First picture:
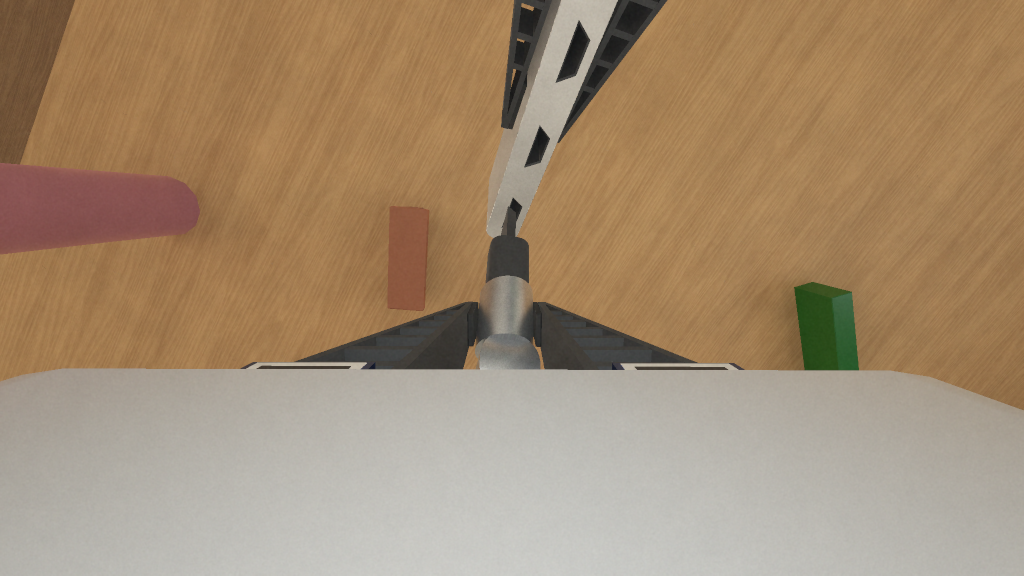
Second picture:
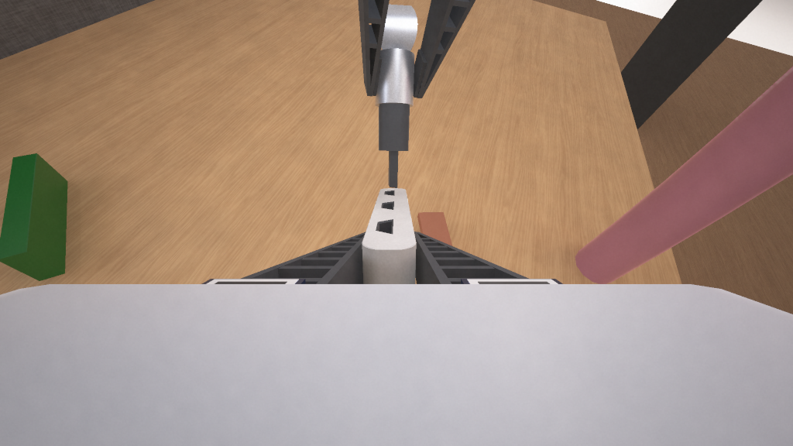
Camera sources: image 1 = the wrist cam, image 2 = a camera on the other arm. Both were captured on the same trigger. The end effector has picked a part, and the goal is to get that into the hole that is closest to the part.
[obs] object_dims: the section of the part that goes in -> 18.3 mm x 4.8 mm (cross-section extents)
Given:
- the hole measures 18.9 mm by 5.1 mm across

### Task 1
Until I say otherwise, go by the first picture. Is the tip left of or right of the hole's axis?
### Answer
Left
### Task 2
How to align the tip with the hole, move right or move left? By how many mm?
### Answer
2.0 mm right
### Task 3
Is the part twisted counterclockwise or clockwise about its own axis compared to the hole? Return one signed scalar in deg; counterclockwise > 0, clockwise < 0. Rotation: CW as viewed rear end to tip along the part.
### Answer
+5
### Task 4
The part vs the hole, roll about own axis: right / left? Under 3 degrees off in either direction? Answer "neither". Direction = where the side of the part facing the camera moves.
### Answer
Left
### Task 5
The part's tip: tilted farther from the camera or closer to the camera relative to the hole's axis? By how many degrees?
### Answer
0 degrees
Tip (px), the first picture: (509, 219)
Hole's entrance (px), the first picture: (513, 214)
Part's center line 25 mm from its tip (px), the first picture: (507, 256)
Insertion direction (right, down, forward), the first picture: [0.00, -0.80, 0.61]
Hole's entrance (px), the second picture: (389, 192)
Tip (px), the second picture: (392, 186)
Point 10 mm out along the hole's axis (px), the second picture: (389, 177)
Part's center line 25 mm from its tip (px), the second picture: (393, 145)
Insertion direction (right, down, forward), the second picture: [0.00, 0.96, 0.26]
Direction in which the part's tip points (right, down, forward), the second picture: [-0.02, 0.96, 0.26]
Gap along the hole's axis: 4.3 mm
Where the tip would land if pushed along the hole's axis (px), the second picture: (392, 192)
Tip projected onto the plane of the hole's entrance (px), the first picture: (509, 214)
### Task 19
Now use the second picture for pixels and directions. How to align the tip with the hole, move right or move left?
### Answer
Left
